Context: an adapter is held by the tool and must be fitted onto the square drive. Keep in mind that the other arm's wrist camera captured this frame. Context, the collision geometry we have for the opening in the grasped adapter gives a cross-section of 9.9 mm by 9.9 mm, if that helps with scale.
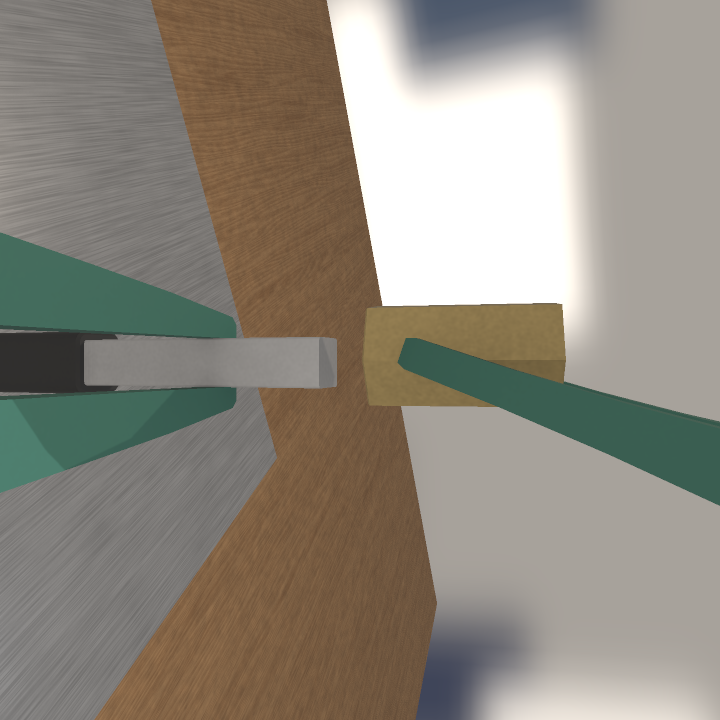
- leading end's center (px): (371, 354)
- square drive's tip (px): (328, 362)
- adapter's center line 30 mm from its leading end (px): (537, 353)
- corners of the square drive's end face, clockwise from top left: (319, 336), (337, 338), (337, 386), (319, 388)
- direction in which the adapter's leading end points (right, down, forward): [-0.98, 0.00, 0.18]
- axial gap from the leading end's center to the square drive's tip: 8.4 mm
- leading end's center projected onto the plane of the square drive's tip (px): (329, 354)
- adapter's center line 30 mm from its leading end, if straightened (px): (538, 353)
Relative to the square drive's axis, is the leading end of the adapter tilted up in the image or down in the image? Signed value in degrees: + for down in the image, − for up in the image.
0
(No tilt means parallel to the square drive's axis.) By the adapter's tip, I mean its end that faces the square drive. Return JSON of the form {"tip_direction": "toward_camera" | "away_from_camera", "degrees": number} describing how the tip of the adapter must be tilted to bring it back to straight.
{"tip_direction": "away_from_camera", "degrees": 7}
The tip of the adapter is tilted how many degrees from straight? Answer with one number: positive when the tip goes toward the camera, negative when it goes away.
+7°
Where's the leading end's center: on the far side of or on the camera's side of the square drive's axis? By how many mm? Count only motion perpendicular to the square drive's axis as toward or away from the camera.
far side, 0.5 mm
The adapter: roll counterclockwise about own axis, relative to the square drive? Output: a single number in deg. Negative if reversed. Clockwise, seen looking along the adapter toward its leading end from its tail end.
7
